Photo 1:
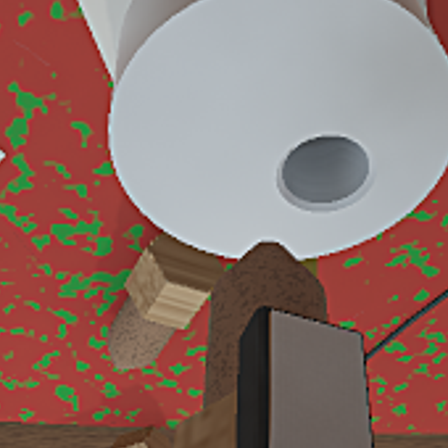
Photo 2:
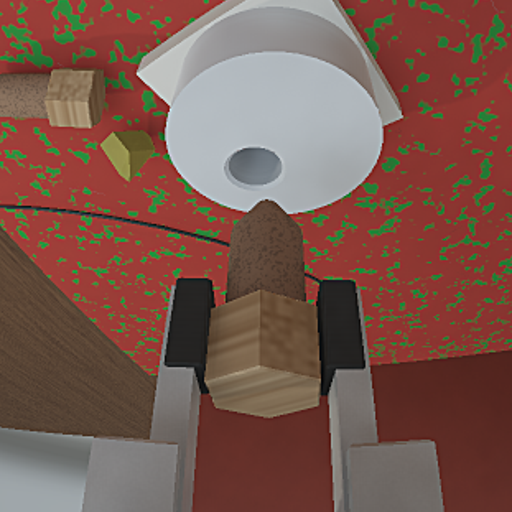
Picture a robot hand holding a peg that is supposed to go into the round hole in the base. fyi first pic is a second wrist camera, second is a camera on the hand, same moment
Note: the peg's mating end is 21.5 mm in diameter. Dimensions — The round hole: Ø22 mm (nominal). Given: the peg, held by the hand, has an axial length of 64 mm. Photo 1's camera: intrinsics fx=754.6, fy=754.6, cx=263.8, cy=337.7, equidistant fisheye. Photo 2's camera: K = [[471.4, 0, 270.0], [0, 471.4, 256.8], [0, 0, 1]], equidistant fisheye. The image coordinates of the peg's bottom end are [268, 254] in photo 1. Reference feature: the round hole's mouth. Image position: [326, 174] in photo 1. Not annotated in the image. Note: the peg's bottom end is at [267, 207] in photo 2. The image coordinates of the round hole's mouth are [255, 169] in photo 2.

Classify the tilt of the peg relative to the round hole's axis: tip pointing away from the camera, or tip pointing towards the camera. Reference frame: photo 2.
away
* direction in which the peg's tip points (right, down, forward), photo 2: [0.00, -0.76, 0.65]
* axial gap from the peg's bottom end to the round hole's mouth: 38.5 mm
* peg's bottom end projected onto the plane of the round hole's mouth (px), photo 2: [268, 129]
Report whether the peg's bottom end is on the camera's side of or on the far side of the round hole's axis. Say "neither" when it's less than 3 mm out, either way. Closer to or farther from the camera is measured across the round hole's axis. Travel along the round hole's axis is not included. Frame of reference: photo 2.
camera's side
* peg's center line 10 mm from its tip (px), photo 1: [268, 290]
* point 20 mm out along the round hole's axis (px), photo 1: [339, 230]
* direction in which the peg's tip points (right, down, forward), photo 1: [0.00, -0.76, 0.65]
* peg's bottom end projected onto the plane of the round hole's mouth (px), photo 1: [253, 136]
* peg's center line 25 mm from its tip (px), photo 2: [266, 269]
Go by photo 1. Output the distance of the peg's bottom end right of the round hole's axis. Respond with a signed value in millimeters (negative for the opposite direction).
-15.7
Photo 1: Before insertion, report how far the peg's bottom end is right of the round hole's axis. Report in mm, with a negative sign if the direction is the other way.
-15.7
